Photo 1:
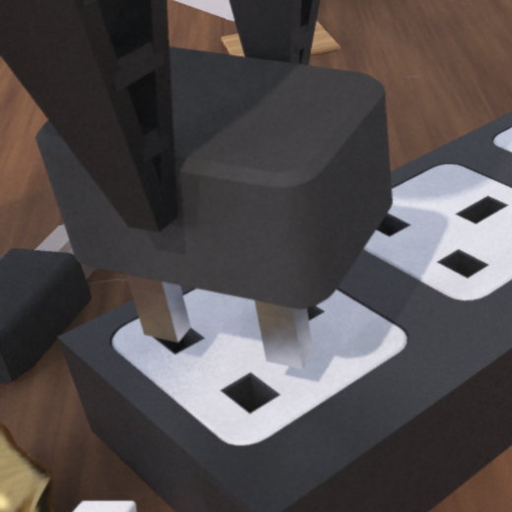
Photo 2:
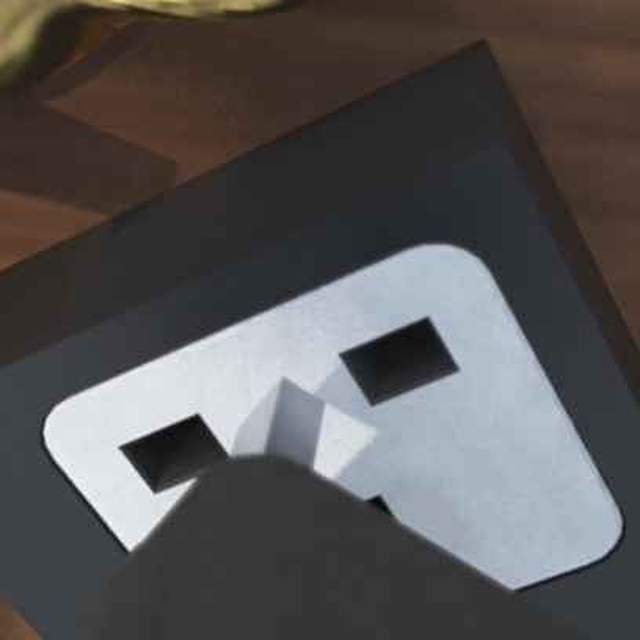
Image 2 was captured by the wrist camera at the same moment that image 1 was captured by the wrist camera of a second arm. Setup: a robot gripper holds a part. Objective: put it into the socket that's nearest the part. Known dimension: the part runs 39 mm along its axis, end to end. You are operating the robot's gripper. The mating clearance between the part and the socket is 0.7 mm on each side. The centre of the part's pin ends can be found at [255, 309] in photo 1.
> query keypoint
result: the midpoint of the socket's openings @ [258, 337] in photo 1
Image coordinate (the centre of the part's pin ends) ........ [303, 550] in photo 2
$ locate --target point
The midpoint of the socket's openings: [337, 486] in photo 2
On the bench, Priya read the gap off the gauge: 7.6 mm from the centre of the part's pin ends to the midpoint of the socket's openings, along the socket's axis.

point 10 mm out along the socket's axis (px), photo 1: [248, 291]
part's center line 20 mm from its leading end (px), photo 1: [236, 211]
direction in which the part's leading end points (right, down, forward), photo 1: [0.01, 0.78, 0.62]
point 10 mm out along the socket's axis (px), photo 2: [331, 567]
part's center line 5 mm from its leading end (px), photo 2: [295, 594]
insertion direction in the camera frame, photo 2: [0.03, -0.49, 0.87]
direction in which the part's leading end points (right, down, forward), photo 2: [0.09, -0.50, 0.86]
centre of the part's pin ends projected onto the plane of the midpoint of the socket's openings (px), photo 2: [310, 490]
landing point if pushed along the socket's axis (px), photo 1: [262, 344]
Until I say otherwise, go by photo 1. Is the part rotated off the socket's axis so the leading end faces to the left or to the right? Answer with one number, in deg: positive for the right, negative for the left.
-1
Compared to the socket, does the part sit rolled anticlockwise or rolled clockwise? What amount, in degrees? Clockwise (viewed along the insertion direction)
27° anticlockwise
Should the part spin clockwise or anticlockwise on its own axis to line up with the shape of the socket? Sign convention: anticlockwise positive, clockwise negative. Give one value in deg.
-27
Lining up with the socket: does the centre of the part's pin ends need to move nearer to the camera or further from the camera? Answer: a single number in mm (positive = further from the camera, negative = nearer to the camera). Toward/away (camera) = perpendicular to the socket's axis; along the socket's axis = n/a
2.4
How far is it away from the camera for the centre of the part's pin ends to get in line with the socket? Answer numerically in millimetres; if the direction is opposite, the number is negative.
2.4
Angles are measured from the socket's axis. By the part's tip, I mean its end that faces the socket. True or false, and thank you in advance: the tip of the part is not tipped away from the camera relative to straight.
False
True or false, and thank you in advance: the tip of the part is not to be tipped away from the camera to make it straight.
True
